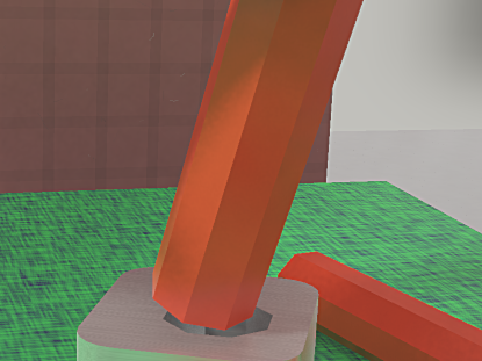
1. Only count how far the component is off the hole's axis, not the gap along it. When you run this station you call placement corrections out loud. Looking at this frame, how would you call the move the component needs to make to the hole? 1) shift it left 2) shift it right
2
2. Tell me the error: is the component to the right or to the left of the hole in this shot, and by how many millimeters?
To the left, 4.7 millimeters
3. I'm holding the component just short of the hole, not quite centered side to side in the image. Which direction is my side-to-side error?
Leftward.
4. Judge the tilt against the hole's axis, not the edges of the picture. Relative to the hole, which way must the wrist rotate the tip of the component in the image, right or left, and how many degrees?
Right, 12 degrees
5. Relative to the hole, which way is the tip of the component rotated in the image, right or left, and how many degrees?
Left, 12 degrees
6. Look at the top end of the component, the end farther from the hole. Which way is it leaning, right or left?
Right
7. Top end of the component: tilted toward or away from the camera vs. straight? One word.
toward
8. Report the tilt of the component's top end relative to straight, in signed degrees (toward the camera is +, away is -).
+17°
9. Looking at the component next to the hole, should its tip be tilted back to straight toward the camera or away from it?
Its tip should be tilted back toward the camera.
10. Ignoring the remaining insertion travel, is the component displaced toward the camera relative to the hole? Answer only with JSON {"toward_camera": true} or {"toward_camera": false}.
{"toward_camera": true}
